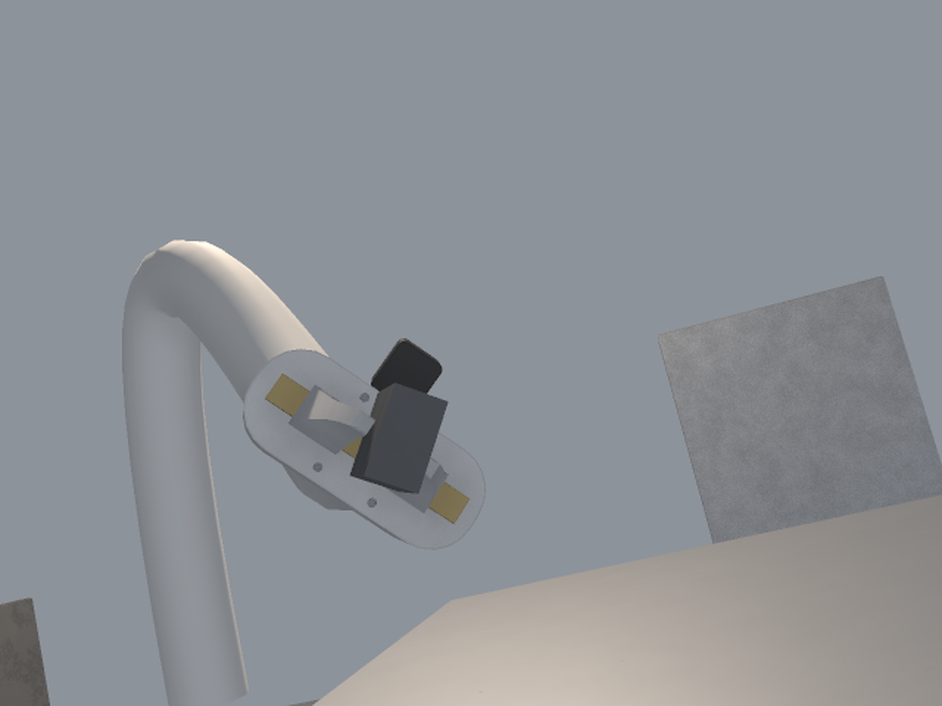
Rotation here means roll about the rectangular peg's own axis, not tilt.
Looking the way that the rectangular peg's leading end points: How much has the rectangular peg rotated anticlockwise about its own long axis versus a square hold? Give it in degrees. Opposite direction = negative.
-15
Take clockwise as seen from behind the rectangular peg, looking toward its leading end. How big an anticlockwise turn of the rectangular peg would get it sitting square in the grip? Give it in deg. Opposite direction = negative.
15
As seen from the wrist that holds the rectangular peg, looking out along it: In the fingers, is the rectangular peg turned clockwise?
Yes
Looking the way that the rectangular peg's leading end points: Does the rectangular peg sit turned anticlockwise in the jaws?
No
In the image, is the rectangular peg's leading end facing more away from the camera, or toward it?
Toward
